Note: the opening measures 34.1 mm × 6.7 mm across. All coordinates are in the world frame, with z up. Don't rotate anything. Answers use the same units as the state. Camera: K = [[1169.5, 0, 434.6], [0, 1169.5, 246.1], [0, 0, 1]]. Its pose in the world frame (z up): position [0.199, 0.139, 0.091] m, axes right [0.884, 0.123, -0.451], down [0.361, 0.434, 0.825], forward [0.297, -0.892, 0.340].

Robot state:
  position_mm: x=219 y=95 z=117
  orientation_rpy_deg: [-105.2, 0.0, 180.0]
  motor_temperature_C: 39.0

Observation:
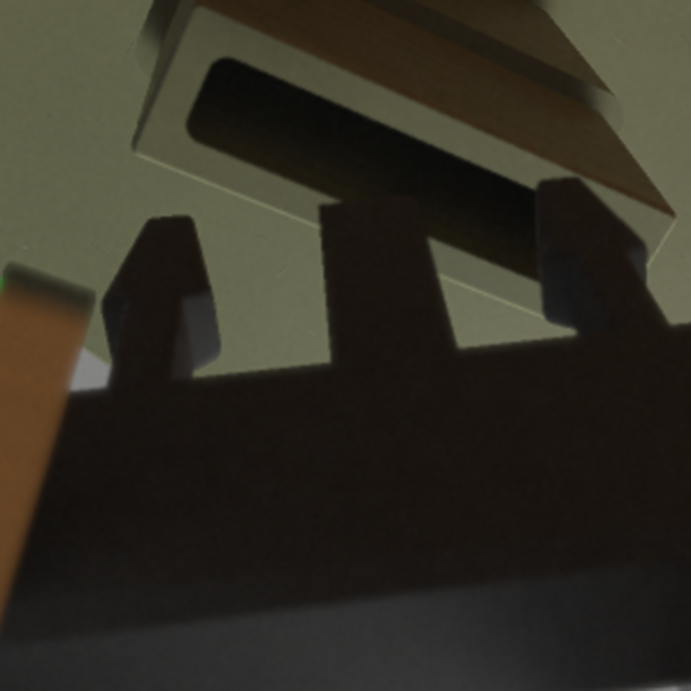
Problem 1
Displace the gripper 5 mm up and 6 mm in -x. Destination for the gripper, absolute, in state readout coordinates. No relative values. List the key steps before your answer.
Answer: Now at x=219 y=95 z=117
Move by x=-6 y=0 z=5
x: 219 - 6 = 213
y: 95 + 0 = 95
z: 117 + 5 = 122
Answer: x=213 y=95 z=122

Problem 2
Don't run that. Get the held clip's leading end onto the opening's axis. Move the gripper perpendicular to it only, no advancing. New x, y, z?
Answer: x=222 y=95 z=115

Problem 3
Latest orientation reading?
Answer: [-105.2, 0.0, 180.0]
